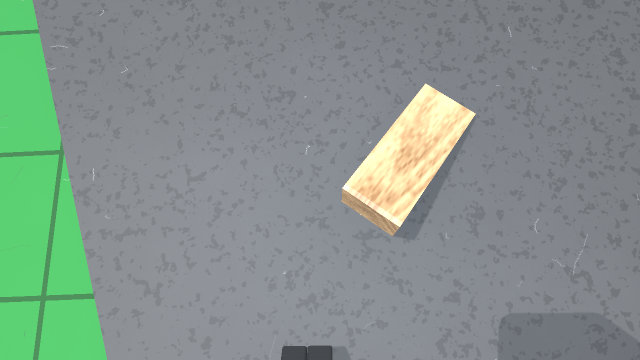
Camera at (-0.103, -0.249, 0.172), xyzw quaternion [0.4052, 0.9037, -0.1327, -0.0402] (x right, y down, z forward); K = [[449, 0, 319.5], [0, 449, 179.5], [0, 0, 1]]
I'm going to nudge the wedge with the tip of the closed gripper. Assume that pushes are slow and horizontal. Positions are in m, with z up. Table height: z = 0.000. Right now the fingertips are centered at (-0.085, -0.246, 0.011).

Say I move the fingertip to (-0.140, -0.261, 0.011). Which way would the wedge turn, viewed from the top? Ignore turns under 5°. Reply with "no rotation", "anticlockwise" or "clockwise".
no rotation
